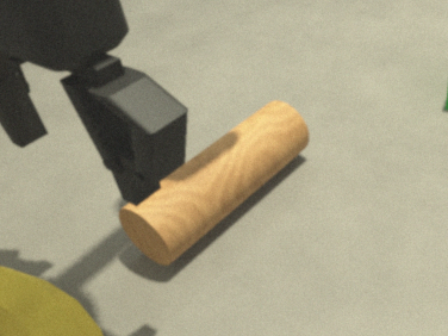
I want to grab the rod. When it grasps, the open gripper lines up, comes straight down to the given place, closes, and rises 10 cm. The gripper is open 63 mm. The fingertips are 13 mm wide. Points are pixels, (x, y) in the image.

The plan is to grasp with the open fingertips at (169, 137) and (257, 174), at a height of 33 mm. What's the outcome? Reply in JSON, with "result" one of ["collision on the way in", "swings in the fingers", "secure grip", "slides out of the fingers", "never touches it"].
{"result": "slides out of the fingers"}
